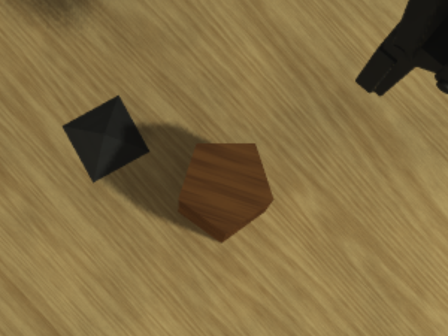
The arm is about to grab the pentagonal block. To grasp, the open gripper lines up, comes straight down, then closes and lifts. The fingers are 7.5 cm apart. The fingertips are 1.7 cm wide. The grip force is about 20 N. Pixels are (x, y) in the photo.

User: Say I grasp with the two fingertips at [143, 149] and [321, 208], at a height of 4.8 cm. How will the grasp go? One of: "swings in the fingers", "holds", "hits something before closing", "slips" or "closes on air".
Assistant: closes on air
